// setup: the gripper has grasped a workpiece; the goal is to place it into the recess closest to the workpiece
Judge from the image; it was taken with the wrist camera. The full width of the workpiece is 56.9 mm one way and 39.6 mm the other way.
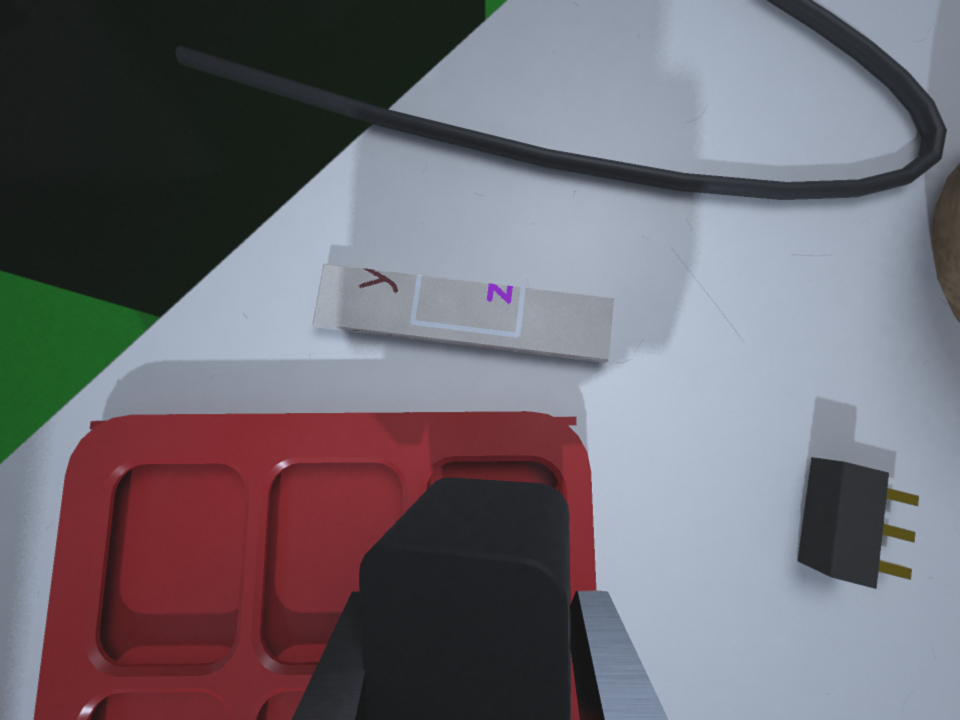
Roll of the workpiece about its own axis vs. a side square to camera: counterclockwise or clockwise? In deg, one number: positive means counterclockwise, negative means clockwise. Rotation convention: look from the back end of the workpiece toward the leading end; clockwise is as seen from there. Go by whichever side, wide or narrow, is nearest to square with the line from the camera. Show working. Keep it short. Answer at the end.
Across its leading end, its midline runs from (430, 572) to (567, 589)
Square to the camera, that would run from (433, 553) to (564, 610)
So it's rolled about 18° counterclockwise
Answer: +18

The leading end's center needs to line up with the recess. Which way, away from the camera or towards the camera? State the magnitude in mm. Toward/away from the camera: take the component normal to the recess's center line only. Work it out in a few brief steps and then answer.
Leading end at (496, 580), recess at (493, 560)
Gap along the axis ≈ 18.9 mm
Pushed straight in, it lands at (493, 555)
Its miss has a component of 5.5 px towards the camera
Scale that way ≈ 3.28 px/mm
Offset = 5.5 / 3.28 = 1.7 mm
Answer: away, 1.7 mm

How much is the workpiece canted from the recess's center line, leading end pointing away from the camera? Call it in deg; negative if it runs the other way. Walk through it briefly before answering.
Leading end at (496, 580)
30 mm back along its center line: (467, 673)
If it were straight, that would be at (502, 647)
The difference has a component of 26.5 px away from the camera
At about 5.5 px/mm, that's 26.5 / 5.5 = 4.8 mm
Its back end leans asin(4.8 / 30) = 9° that way, so its leading end points towards the camera
Answer: -9

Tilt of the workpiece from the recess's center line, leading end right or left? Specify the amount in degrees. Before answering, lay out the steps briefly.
Leading end at (496, 580)
30 mm back along its center line: (467, 673)
If it were straight, that would be at (502, 647)
The difference has a component of 37.9 px left
At about 5.04 px/mm, that's 37.9 / 5.04 = 7.5 mm
Its back end leans asin(7.5 / 30) = 14° that way, so its leading end points right
Answer: right, 14°
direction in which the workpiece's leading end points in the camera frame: [0.23, -0.06, 0.97]
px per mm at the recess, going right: 3.1
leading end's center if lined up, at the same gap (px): (496, 587)
